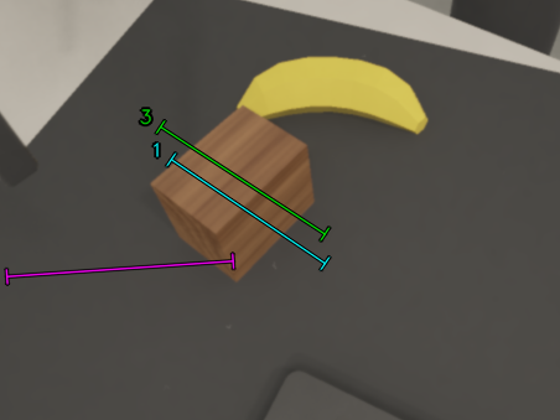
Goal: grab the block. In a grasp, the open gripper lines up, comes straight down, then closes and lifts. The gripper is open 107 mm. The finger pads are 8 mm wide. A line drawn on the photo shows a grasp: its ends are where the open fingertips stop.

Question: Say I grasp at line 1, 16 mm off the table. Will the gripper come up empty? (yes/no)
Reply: no
